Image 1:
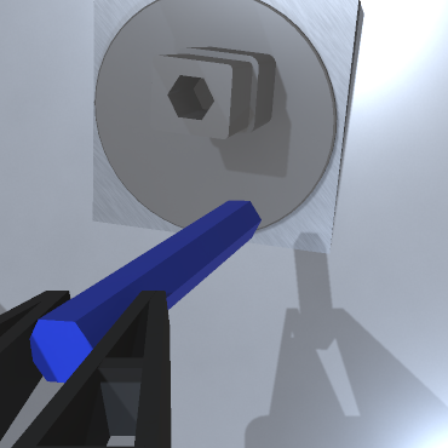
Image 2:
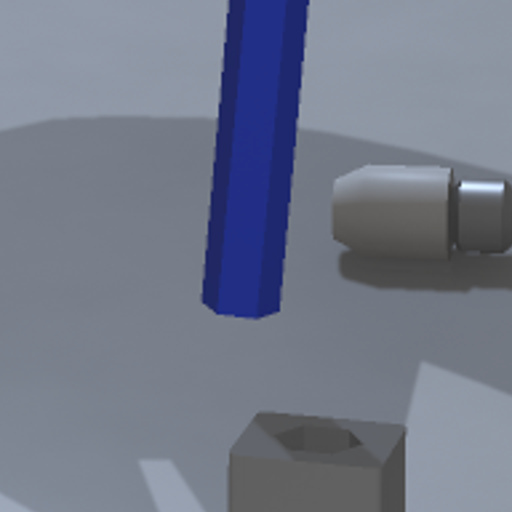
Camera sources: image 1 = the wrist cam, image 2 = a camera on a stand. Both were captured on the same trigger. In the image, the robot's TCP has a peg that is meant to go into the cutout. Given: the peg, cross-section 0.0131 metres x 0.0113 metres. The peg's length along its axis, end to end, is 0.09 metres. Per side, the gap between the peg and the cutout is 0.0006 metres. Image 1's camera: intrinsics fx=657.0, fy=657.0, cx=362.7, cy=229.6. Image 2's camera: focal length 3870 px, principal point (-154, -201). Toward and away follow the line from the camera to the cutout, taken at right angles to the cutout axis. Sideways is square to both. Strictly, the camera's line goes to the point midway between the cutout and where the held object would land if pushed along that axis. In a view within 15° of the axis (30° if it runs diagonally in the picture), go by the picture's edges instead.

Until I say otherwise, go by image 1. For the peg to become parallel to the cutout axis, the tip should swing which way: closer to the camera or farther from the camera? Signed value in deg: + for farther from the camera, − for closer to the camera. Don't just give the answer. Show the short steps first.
If it were straight, the peg would be seen about 21° from end-on
It's seen about 24° from end-on
Its rear end leans 24 - 21 = 3° farther from the camera, so its tip points closer to the camera
Answer: 3
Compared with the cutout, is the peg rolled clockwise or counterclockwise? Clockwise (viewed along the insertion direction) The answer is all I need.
counterclockwise
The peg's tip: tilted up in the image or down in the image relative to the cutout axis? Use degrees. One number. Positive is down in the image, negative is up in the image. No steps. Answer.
3
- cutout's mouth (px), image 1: (190, 97)
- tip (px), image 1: (240, 219)
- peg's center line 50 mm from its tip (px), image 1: (166, 273)
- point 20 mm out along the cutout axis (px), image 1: (167, 103)
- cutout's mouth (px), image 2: (318, 439)
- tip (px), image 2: (240, 306)
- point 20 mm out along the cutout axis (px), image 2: (319, 316)
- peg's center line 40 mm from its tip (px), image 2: (261, 74)
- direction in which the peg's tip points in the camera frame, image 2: [-0.07, 0.98, 0.19]
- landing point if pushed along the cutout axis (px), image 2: (240, 368)
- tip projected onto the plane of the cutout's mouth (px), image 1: (248, 210)
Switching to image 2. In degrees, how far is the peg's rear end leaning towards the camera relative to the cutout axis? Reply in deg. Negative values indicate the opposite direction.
1
